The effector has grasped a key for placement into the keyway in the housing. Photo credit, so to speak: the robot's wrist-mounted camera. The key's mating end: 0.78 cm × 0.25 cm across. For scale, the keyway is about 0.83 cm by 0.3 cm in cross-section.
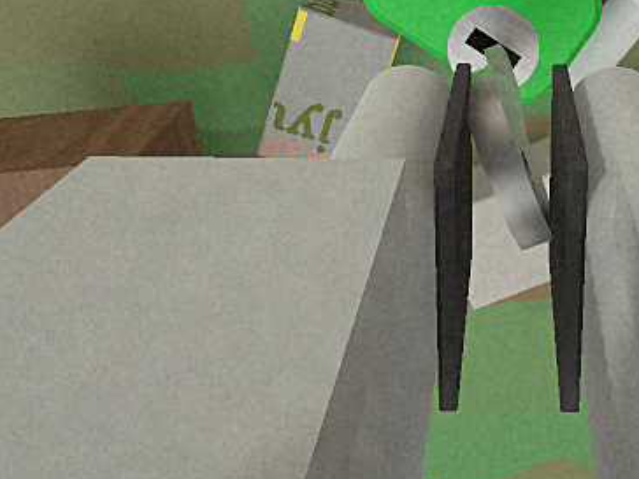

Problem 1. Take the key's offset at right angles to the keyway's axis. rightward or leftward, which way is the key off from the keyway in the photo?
rightward
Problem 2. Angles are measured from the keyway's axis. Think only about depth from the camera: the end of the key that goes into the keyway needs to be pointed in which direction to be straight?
Toward the camera
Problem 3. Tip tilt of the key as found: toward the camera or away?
As found, the tip is tilted 2° away from the camera.
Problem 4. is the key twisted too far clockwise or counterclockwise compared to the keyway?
clockwise
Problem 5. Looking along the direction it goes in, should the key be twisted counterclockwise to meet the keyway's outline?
Yes.
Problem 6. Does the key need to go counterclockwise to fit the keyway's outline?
Yes
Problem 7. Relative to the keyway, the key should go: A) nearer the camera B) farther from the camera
A
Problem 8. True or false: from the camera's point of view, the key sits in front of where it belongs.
False
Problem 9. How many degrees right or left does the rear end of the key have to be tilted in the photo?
2° left.
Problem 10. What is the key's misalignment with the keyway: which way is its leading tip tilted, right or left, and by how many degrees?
Left, 2 degrees
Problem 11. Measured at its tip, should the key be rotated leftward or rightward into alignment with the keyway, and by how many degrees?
Rightward, 2°
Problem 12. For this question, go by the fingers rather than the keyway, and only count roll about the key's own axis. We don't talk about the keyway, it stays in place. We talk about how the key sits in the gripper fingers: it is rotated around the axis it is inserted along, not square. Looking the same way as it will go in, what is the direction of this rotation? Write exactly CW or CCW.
CCW
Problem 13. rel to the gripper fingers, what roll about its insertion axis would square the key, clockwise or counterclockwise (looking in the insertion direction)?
clockwise
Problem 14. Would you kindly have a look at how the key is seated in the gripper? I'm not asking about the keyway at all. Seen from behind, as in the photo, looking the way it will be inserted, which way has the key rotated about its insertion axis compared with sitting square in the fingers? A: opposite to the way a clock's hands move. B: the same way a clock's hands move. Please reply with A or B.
A
